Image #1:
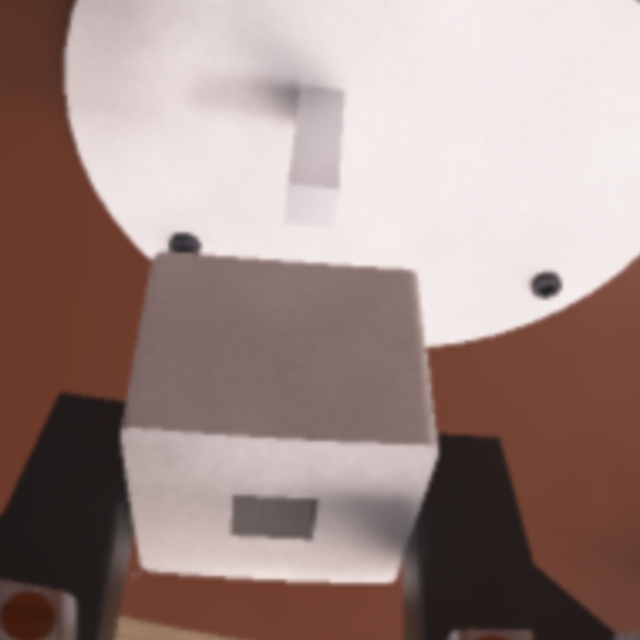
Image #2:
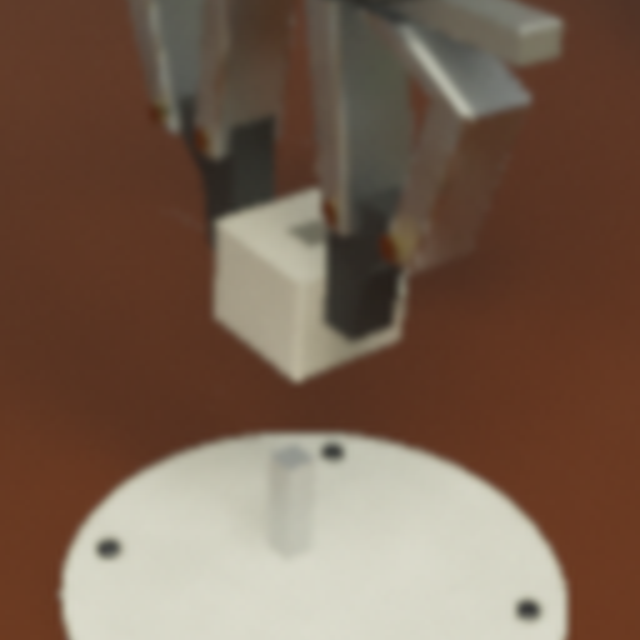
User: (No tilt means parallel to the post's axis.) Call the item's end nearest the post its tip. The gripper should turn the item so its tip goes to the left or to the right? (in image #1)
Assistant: So the tip goes to the right.

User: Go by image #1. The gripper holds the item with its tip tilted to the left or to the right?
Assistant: The tip is tilted to the left.

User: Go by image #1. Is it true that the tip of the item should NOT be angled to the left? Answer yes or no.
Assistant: yes

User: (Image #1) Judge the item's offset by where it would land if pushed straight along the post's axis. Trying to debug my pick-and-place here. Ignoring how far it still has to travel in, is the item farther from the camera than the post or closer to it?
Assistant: Closer

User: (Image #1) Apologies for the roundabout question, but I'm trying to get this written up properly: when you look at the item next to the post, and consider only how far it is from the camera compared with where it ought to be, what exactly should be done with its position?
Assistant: Move it farther from the camera

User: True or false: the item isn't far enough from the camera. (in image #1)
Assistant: True

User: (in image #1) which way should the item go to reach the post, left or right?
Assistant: right

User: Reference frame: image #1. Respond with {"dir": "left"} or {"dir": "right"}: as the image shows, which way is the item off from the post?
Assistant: {"dir": "left"}

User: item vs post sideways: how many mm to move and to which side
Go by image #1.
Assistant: 2.1 mm, right
